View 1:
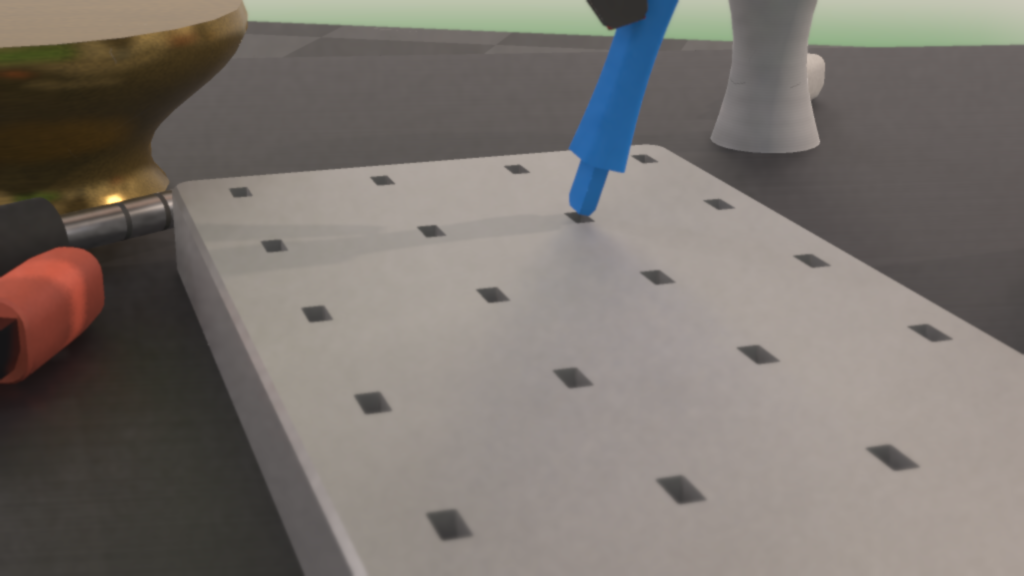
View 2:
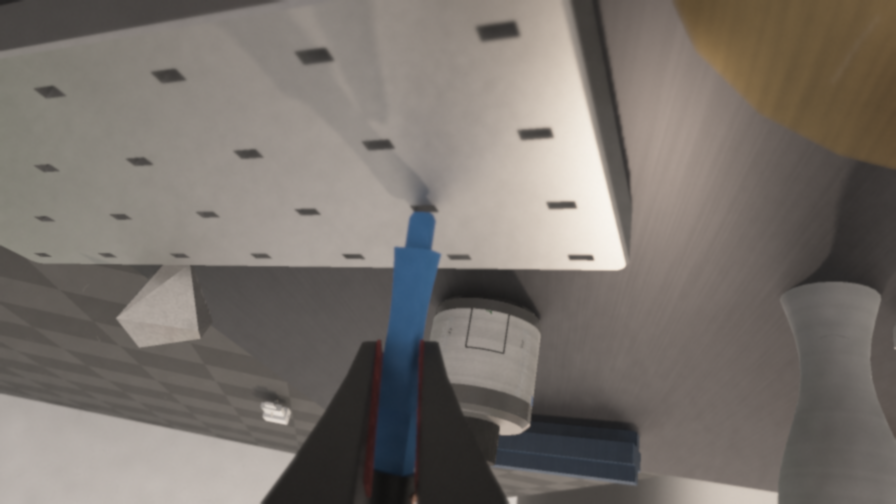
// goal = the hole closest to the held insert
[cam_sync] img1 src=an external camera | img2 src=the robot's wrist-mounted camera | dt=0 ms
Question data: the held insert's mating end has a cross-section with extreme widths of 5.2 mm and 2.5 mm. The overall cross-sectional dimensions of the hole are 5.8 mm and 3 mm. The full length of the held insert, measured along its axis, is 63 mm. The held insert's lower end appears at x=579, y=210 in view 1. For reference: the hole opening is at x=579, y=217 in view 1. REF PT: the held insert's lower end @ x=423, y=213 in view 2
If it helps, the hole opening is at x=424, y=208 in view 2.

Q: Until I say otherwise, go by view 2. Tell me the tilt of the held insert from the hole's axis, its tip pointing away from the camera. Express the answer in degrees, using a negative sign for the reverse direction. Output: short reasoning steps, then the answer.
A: If it were straight, the held insert would be seen about 62° from end-on
It's seen about 79° from end-on
Its rear end leans 79 - 62 = 17° further from the camera, so its tip points nearer to the camera
Answer: -17
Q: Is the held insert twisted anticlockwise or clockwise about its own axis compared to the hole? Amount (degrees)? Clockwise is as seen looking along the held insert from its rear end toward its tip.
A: Anticlockwise, 2°
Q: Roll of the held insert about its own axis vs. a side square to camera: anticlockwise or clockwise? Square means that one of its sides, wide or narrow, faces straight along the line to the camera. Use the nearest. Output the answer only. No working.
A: Anticlockwise
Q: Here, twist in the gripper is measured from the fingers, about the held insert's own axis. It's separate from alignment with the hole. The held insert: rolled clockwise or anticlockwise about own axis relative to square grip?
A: Anticlockwise
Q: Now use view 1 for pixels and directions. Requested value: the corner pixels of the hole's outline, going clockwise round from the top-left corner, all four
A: x=563, y=213, x=582, y=211, x=595, y=221, x=576, y=223
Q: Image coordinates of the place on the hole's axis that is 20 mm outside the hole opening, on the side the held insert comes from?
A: x=581, y=84
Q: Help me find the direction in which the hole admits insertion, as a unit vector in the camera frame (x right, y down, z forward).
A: [0.00, 0.95, 0.33]
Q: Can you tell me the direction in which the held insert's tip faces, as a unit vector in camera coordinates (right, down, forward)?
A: [-0.30, 0.91, 0.30]
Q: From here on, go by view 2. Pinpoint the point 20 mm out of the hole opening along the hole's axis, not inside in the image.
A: x=405, y=295
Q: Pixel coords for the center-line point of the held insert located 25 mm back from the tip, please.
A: x=405, y=331
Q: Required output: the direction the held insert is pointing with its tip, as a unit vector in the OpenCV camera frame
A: [0.14, -0.98, 0.13]
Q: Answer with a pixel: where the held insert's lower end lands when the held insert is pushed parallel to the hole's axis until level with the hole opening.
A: x=424, y=208
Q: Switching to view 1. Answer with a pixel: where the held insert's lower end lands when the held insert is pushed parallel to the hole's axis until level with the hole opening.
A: x=579, y=217
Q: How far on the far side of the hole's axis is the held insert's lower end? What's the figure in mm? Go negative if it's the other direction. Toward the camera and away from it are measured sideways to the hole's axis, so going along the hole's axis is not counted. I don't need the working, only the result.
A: 0.0
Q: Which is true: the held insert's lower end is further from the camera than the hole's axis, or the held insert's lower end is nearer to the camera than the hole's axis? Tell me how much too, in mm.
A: 0.0 mm
